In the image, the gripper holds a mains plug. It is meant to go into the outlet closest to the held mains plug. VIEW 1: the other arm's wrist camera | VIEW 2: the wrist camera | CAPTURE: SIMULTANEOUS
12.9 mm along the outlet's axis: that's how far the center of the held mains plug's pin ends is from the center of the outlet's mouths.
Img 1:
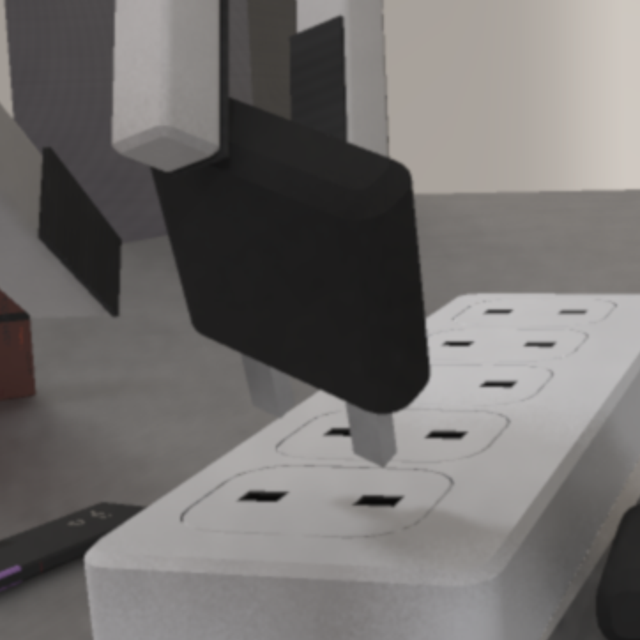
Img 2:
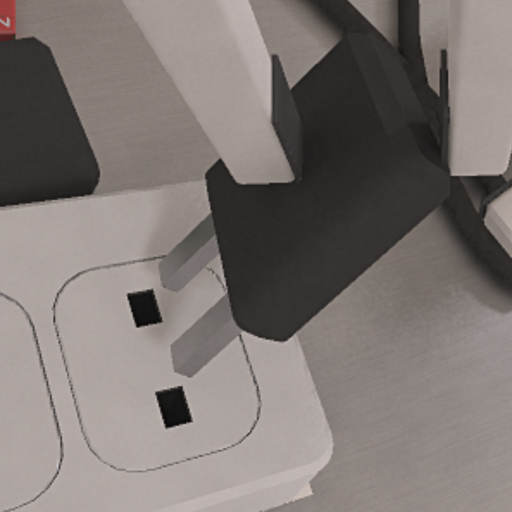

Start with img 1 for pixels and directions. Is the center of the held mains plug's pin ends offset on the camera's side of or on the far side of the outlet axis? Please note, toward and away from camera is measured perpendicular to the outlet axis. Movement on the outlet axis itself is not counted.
camera's side
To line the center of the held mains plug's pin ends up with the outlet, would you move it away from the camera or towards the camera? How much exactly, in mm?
away, 1.4 mm
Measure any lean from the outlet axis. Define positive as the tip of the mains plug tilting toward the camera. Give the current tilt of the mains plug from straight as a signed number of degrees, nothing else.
-33.2
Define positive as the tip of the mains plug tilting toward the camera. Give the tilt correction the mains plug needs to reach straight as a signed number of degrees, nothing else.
33.2
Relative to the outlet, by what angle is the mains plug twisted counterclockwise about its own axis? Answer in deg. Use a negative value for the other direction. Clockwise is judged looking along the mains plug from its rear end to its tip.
-17.4
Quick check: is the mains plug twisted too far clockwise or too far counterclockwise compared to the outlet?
clockwise
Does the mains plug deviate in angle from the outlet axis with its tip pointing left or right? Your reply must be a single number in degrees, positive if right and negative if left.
3.8
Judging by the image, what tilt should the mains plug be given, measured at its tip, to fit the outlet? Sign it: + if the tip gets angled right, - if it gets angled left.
-3.8°
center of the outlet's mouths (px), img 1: (320,498)
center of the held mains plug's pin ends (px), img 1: (324,430)
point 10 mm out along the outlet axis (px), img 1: (315,444)
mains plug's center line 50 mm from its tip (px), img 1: (284,214)
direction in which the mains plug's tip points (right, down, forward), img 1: [0.00, 0.71, 0.70]
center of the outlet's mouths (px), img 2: (159,356)
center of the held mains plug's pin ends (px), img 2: (172,319)
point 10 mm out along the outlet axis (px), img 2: (169,336)
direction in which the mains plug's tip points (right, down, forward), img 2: [-0.72, 0.64, 0.26]
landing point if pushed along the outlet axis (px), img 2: (159,346)
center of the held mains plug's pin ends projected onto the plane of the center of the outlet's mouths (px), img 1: (329,500)
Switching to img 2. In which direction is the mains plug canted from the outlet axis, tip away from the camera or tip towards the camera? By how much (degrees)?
towards, 28.7°
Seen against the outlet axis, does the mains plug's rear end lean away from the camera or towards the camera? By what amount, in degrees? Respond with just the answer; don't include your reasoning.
away, 28.7°
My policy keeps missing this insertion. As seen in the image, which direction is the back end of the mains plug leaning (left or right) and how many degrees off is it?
Right, 17.8 degrees
